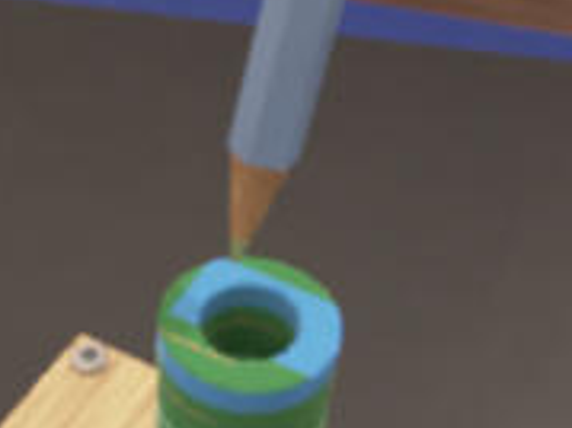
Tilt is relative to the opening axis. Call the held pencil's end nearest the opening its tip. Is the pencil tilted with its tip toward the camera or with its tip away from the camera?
It's tilted 15° with its tip toward the camera.

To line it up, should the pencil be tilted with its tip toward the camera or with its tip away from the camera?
Tilt it 15° with its tip away from the camera.

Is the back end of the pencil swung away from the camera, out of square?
Yes

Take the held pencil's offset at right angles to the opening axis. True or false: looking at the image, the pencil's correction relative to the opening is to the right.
True

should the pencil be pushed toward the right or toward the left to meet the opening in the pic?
toward the right

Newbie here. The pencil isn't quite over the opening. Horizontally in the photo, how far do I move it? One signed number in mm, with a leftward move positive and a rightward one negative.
-2.8 mm

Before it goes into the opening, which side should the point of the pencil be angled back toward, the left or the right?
It should be angled back toward the right.

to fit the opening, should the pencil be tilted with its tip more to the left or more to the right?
right

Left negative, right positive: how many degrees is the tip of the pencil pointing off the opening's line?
-9°
